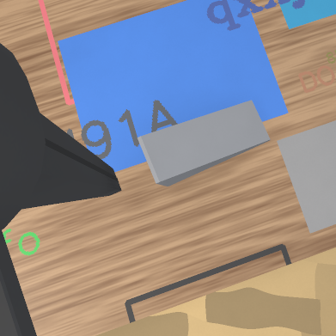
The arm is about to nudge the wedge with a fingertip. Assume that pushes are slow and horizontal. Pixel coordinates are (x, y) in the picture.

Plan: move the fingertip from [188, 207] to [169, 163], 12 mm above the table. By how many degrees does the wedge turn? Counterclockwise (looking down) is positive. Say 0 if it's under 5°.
-22
